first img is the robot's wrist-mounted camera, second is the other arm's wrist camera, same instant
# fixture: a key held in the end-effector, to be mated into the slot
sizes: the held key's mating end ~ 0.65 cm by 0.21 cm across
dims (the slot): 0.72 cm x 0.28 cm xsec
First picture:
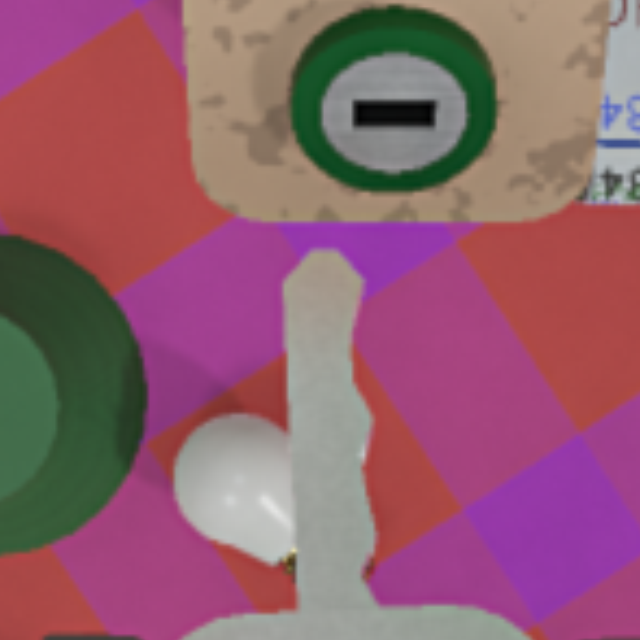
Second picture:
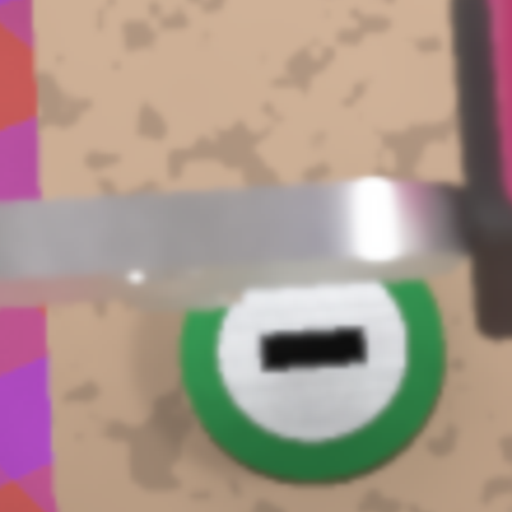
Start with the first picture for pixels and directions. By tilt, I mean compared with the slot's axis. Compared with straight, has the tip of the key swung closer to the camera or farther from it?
closer
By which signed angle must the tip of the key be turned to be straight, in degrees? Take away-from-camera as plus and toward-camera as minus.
+11°
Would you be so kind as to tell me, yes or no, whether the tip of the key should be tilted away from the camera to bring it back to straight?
Yes
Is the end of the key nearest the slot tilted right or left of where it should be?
left
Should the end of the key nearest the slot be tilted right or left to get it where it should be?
right
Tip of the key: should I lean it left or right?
Right.
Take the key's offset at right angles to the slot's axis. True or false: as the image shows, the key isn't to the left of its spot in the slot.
False
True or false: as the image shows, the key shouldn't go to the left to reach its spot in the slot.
True
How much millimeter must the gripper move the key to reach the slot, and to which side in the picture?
5.9 mm to the right
